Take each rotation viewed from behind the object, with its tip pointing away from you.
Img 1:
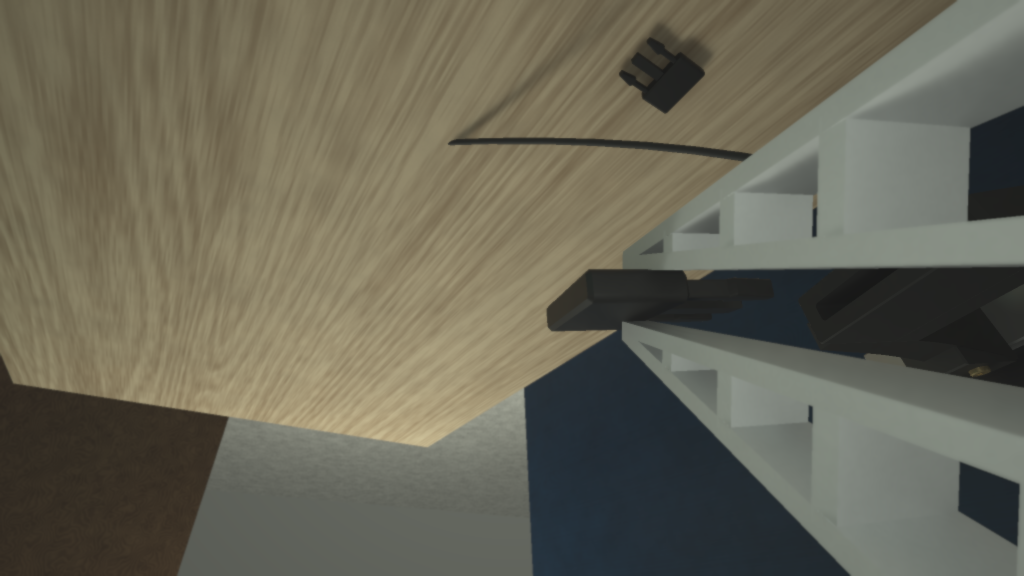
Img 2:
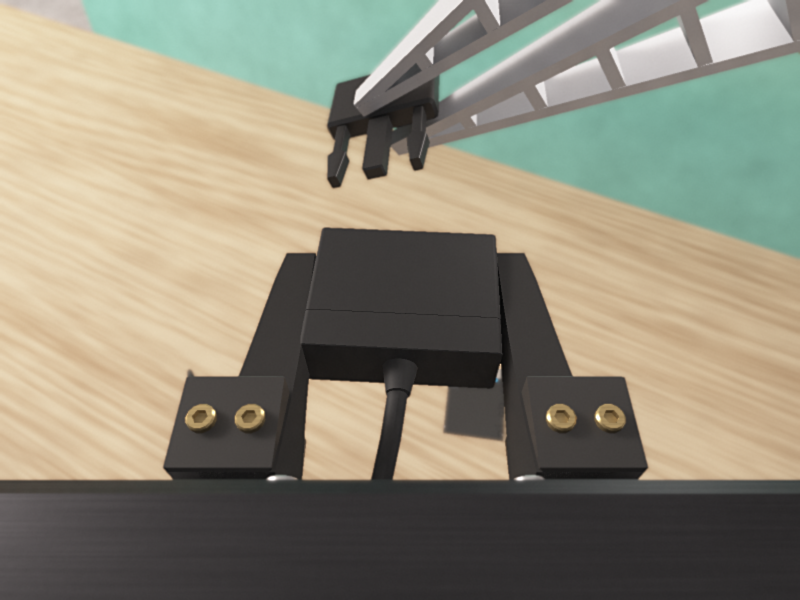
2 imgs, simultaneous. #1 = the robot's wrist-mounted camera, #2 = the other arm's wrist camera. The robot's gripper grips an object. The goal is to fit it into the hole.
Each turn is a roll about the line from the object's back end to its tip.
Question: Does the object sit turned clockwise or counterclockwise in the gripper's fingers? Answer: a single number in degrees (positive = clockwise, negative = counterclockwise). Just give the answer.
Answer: -17.6

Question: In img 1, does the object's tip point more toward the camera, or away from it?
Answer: away

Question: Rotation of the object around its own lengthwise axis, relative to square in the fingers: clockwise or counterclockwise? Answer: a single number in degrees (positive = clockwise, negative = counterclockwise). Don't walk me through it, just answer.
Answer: -17.6
